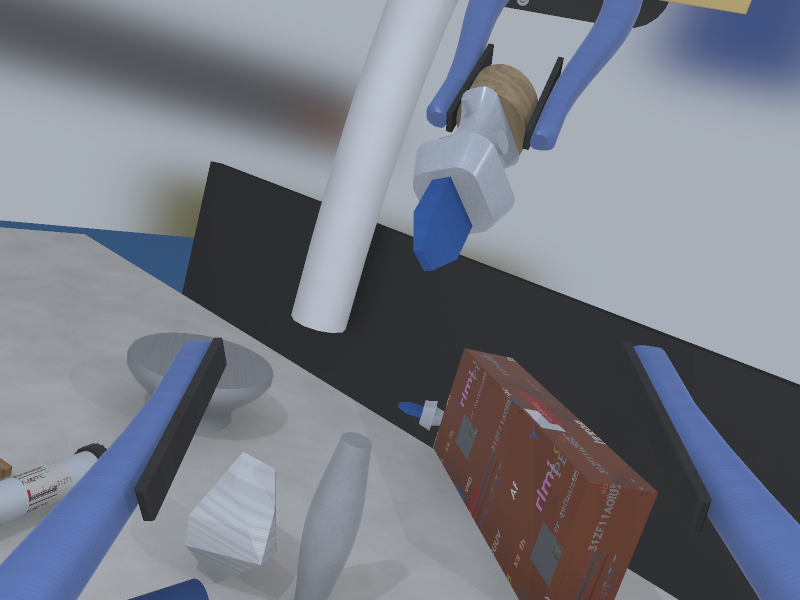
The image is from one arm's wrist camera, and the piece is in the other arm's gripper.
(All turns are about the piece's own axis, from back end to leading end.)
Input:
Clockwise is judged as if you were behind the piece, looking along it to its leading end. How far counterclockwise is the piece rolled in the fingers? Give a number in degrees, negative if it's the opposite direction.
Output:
-27
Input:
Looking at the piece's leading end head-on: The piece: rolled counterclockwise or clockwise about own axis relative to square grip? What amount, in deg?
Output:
Counterclockwise, 27°
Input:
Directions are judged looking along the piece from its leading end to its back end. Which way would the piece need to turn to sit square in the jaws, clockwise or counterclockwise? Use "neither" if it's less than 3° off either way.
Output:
Clockwise
